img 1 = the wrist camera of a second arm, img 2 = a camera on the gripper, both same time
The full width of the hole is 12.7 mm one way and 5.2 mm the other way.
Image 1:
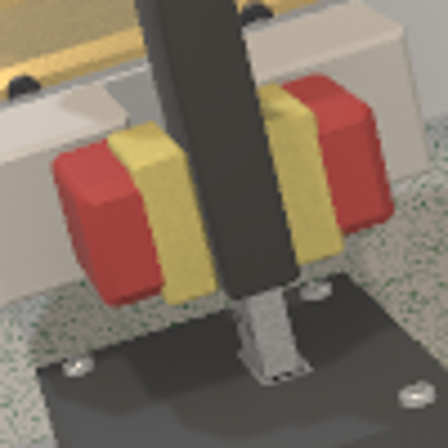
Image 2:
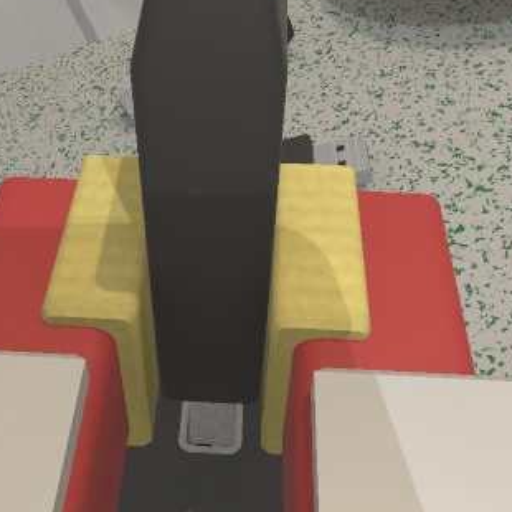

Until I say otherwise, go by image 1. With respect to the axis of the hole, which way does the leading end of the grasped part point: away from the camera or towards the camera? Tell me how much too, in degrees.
0 degrees
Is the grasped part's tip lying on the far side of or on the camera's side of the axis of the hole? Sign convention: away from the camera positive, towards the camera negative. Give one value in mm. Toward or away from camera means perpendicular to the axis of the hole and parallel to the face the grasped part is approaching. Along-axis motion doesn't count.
0
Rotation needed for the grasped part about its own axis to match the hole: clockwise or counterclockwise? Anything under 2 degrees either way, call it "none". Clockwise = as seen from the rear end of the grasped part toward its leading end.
none
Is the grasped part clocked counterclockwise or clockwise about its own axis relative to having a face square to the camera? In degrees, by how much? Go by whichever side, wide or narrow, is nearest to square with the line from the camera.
counterclockwise, 10 degrees
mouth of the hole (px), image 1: x=273, y=361
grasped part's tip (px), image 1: x=271, y=360
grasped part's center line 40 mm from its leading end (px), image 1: x=197, y=60
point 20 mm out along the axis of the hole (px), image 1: x=238, y=215
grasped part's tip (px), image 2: x=215, y=395
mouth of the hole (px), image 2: x=213, y=394
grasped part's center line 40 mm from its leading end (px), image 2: x=215, y=96
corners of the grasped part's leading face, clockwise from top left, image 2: x=198, y=349, x=237, y=351, x=233, y=446, x=190, y=444
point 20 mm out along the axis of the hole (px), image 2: x=213, y=276
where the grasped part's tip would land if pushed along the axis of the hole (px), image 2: x=215, y=396
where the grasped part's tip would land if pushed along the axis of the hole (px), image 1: x=272, y=361
